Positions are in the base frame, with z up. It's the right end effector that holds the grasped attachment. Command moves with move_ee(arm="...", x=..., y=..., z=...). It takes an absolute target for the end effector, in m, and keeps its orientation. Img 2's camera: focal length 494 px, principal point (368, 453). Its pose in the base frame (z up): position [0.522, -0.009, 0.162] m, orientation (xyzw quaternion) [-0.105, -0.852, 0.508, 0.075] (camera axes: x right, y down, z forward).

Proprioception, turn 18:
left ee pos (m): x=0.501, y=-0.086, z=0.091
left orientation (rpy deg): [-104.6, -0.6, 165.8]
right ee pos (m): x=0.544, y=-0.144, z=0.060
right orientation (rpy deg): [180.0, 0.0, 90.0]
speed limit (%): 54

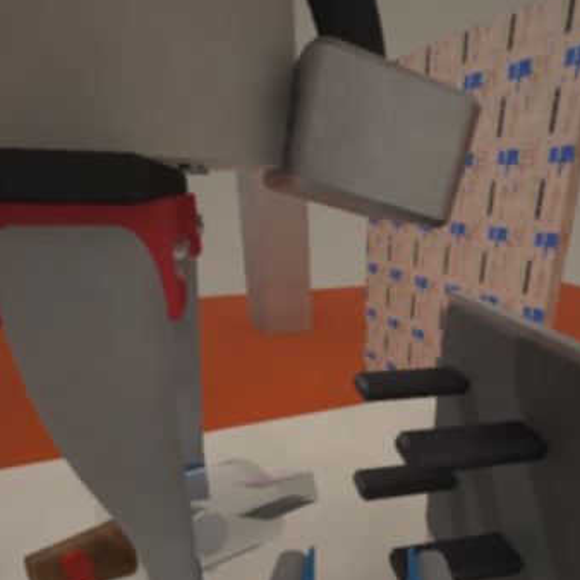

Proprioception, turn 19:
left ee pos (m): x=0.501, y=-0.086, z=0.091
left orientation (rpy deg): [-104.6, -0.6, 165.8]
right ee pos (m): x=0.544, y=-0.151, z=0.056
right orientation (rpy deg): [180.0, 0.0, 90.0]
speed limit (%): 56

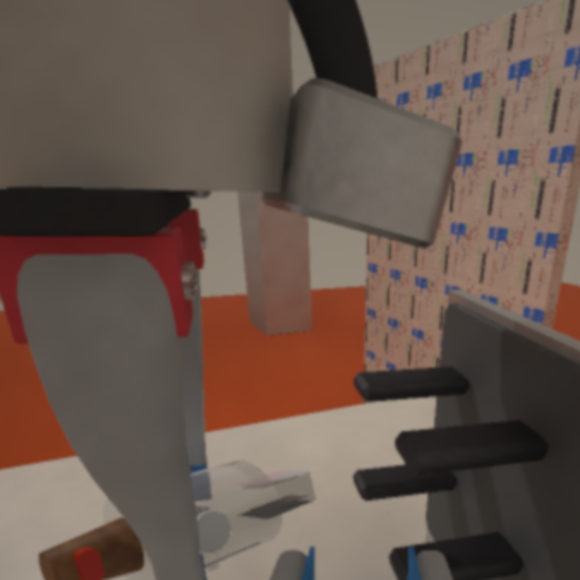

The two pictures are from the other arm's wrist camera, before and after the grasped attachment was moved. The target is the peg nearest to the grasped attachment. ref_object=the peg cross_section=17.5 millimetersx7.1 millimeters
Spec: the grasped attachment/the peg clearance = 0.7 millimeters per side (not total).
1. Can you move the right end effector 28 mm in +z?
move_ee(arm="right", x=0.544, y=-0.151, z=0.084)
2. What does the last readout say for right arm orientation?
[180.0, 0.0, 90.0]
